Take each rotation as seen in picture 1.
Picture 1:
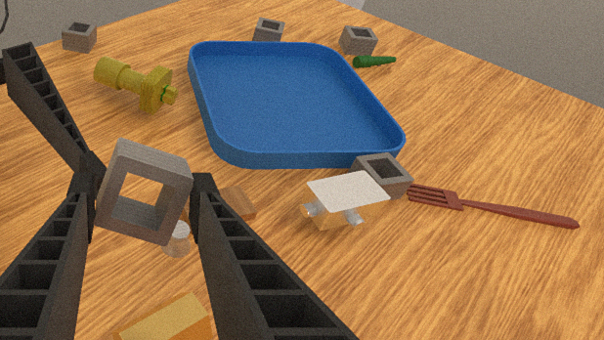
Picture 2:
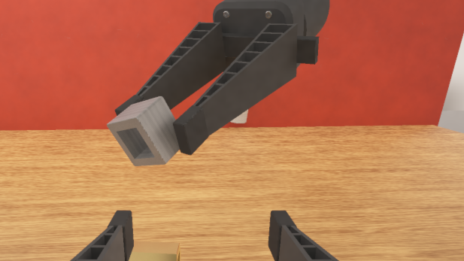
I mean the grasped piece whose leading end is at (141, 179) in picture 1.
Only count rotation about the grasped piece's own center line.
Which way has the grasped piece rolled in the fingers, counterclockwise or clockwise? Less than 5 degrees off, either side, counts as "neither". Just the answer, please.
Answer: Clockwise
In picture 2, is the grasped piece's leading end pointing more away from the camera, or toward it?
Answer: Toward
